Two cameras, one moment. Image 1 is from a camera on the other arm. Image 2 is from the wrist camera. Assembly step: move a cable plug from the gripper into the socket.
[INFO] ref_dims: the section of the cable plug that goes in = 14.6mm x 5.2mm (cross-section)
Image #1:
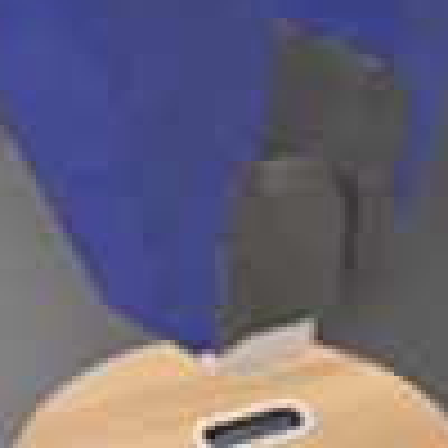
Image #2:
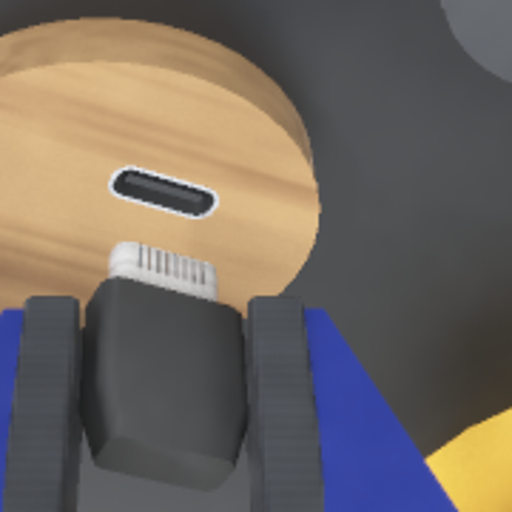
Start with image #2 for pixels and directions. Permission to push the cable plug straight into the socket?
Yes. It's lined up and straight, so slide it straight in.
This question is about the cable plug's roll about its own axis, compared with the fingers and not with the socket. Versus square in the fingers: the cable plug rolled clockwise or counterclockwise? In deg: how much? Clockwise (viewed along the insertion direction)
23° clockwise
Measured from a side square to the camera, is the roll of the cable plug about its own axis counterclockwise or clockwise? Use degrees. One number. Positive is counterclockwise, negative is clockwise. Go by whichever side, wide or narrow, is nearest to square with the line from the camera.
-24
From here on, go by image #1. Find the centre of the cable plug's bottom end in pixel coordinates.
x=256, y=357
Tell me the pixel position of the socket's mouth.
x=253, y=426
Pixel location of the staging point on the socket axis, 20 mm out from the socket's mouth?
x=260, y=307
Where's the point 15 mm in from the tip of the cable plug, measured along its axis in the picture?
x=262, y=261
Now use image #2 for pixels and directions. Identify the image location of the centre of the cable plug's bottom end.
x=163, y=262
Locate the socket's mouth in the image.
x=164, y=192
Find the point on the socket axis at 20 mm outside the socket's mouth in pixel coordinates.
x=164, y=316
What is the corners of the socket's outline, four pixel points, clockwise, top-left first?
x=122, y=166, x=219, y=194, x=203, y=218, x=108, y=191
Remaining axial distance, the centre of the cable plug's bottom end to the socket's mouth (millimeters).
12.0 mm
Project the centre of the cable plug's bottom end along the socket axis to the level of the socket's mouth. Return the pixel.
x=163, y=192
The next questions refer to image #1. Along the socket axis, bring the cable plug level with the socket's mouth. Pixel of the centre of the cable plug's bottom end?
x=252, y=427
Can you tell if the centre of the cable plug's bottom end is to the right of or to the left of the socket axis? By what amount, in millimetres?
0.1 mm left
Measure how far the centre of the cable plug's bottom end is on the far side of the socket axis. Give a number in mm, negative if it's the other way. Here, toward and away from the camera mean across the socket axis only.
-0.1
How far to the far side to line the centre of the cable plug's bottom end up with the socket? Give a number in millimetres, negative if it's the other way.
0.1
